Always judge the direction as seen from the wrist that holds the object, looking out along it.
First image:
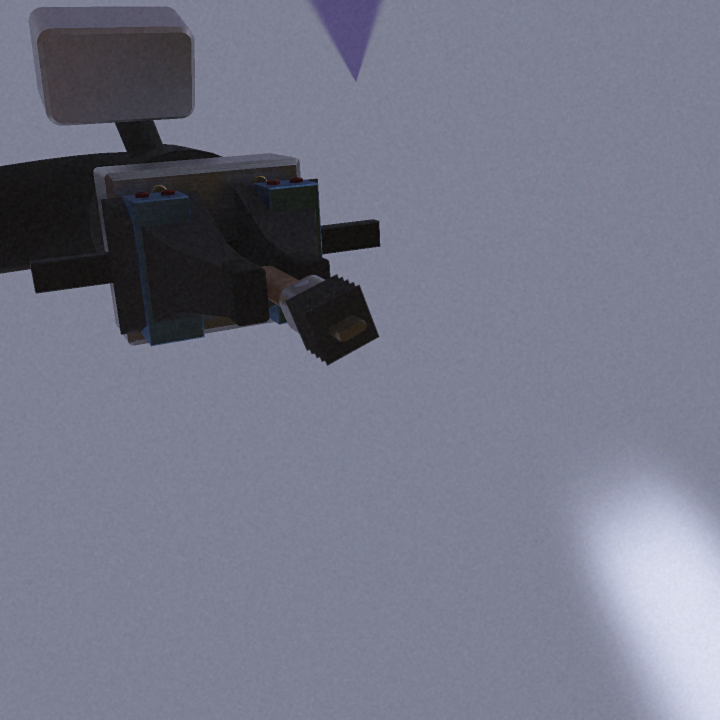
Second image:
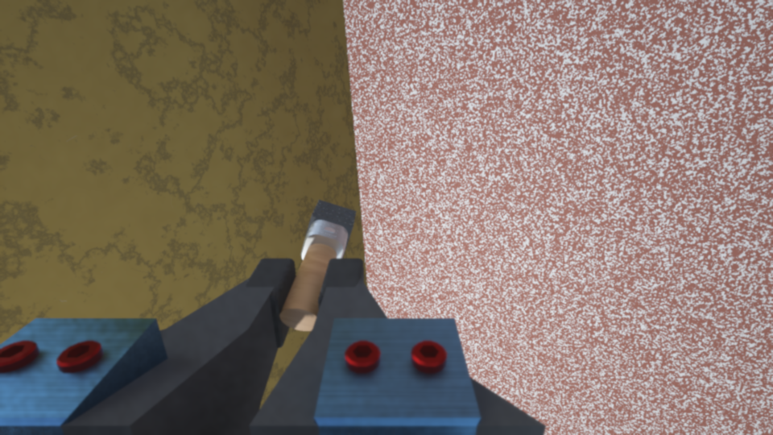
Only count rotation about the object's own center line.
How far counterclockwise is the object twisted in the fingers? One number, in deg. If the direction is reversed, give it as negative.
-18.9

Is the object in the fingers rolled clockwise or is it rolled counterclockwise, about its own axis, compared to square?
Clockwise

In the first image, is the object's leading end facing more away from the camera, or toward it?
Toward
